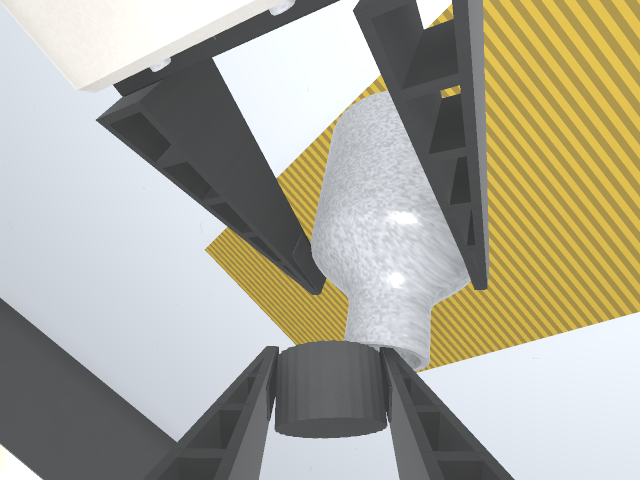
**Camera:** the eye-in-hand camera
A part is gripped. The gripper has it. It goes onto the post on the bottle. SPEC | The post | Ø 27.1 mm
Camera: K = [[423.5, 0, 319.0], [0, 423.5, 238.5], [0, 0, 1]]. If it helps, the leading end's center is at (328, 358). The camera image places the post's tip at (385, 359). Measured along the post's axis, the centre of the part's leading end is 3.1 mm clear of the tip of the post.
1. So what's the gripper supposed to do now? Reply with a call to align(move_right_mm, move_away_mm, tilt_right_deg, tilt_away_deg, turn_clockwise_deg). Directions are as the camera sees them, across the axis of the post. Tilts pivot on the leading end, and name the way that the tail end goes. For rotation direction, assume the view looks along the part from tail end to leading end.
align(17.5, 2.1, -11, 1, 0)
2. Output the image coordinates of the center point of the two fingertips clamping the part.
(329, 361)
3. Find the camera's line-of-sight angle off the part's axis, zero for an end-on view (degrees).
72.0 degrees
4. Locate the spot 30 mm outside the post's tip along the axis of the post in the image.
(376, 466)
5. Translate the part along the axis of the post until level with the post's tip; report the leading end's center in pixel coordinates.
(329, 348)
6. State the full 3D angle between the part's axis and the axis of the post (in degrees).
10.8 degrees
